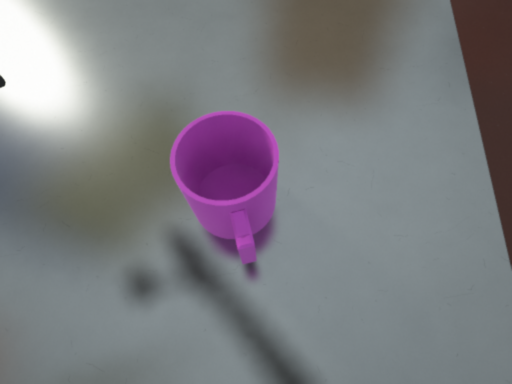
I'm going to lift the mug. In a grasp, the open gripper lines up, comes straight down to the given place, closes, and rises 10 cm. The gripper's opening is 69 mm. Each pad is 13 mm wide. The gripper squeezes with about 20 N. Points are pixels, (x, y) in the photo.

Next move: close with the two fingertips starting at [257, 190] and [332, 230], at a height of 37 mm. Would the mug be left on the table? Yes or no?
No
